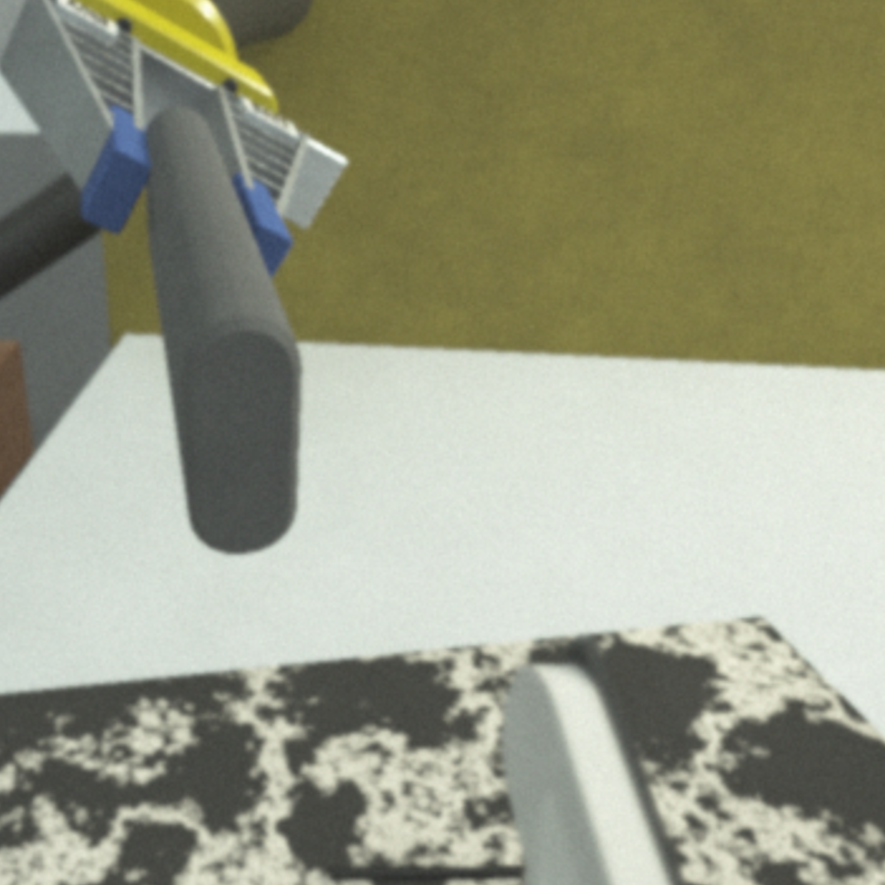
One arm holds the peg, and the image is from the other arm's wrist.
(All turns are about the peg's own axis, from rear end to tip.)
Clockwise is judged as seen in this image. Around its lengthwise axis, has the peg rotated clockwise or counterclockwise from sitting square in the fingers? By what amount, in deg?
Counterclockwise, 30°
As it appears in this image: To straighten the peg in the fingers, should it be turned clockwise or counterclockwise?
Clockwise
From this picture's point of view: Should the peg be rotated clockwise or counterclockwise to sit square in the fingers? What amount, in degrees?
Clockwise, 30°
